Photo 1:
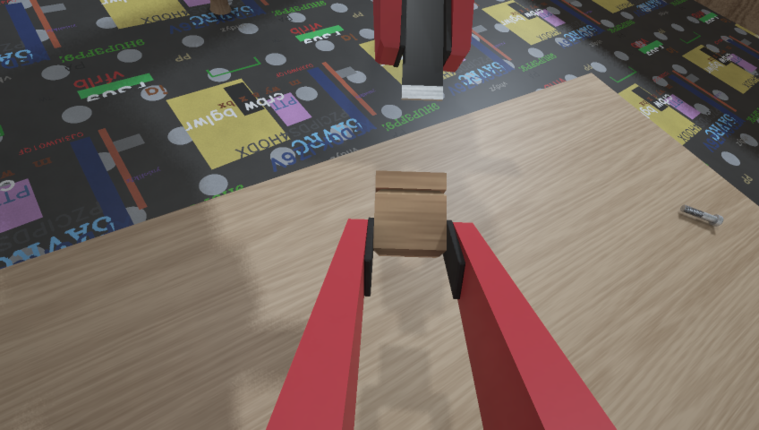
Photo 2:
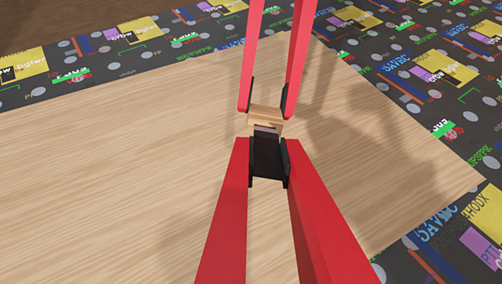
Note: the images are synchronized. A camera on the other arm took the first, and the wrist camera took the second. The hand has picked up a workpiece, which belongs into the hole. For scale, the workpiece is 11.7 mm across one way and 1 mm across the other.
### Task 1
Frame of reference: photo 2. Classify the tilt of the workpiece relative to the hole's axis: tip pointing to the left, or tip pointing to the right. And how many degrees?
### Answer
0°

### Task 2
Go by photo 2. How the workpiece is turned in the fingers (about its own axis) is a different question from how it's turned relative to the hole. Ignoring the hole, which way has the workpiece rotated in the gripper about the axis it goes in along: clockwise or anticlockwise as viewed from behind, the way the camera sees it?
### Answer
clockwise

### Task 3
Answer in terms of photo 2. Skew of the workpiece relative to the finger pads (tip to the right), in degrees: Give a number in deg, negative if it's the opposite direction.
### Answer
0

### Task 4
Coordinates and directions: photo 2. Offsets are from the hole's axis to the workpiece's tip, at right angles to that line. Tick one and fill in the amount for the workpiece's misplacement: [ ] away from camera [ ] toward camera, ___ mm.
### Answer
Toward camera, 9.2 mm

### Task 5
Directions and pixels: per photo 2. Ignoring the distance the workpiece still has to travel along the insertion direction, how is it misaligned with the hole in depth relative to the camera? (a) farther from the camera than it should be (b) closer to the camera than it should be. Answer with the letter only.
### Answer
b
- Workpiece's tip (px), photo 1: (422, 99)
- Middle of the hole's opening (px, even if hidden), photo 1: (409, 176)
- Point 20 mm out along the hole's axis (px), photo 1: (411, 113)
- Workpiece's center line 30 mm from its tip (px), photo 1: (423, 5)
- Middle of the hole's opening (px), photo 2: (264, 127)
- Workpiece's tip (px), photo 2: (265, 128)
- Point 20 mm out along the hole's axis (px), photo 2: (266, 144)
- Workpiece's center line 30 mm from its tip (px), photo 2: (268, 163)
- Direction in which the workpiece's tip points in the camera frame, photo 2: [0.02, -0.49, 0.87]
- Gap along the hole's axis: 20.2 mm
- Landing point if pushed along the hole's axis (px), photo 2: (264, 112)
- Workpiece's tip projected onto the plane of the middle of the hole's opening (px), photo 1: (421, 167)
